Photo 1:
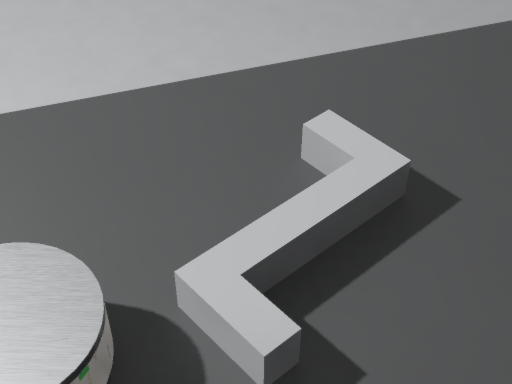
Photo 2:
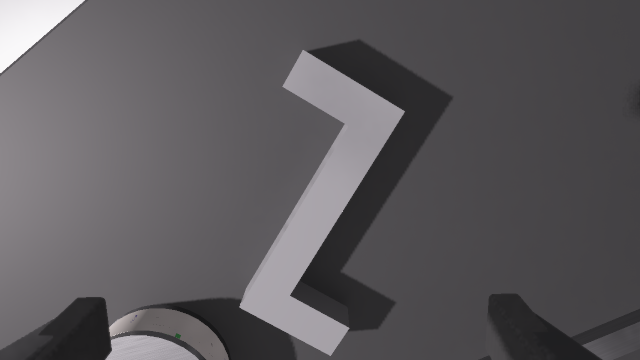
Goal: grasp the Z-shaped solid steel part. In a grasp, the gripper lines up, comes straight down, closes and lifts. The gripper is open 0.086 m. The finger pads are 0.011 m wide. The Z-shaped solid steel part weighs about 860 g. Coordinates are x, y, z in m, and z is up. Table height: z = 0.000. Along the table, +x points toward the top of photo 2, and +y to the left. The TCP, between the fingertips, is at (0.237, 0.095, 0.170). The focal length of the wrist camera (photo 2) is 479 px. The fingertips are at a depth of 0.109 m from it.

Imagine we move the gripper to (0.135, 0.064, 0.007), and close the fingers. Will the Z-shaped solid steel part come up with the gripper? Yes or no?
No

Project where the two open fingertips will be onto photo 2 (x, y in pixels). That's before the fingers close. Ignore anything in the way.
(296, 335) and (437, 334)

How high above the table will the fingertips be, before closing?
0.007 m
